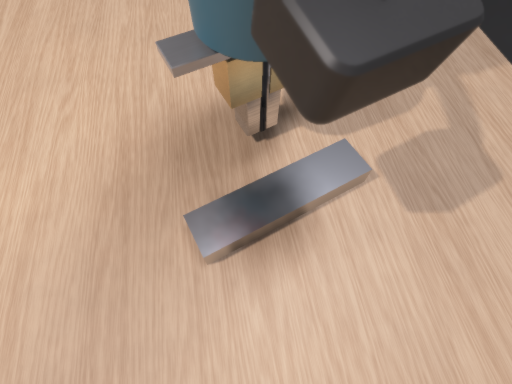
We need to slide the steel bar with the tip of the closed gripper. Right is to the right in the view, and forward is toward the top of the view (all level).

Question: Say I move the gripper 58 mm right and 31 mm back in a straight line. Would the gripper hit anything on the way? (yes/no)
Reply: yes
